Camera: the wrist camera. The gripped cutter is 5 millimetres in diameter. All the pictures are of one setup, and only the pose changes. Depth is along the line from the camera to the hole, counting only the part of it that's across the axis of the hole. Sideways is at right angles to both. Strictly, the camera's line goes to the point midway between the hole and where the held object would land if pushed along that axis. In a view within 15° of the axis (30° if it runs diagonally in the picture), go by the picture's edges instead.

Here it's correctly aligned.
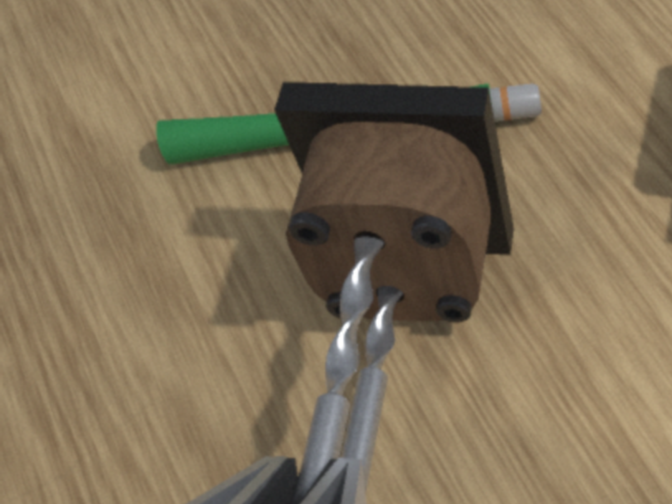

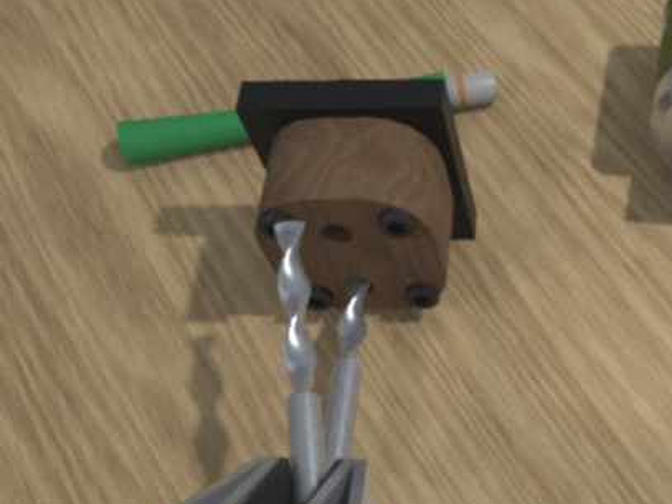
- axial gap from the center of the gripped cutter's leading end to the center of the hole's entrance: 5 mm
